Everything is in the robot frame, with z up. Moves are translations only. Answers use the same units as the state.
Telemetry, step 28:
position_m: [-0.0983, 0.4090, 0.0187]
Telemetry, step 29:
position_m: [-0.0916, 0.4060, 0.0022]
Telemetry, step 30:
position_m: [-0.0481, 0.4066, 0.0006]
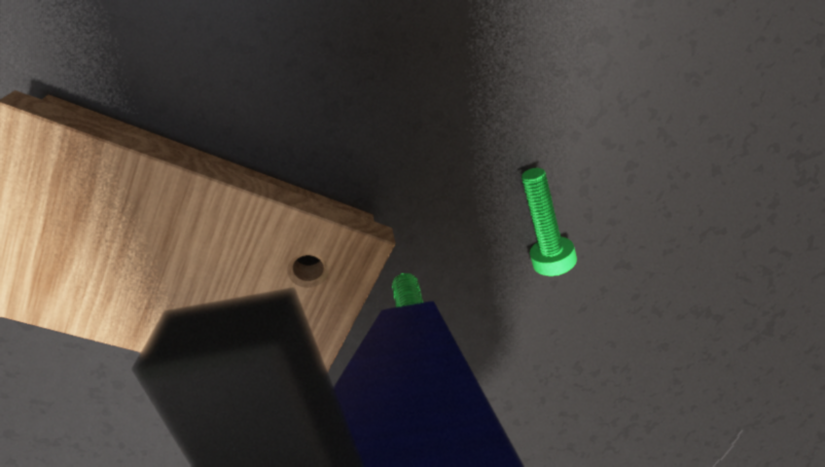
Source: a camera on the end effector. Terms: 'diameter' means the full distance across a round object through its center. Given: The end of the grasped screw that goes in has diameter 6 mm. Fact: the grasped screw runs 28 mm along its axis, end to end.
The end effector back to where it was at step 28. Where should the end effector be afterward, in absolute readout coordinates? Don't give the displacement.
[-0.0983, 0.4090, 0.0187]
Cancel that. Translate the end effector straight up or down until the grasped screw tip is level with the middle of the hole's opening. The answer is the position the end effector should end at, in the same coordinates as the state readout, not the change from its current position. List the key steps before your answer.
Now at [-0.0481, 0.4066, 0.0006]
Move by [0.0000, 0.0000, -0.0066]
x: -0.0481 + 0.0000 = -0.0481
y: 0.4066 + 0.0000 = 0.4066
z: 0.0006 - 0.0066 = -0.0060
Final answer: [-0.0481, 0.4066, -0.0060]
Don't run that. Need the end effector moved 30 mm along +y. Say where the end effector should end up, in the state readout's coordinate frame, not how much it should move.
[-0.0481, 0.4366, 0.0006]
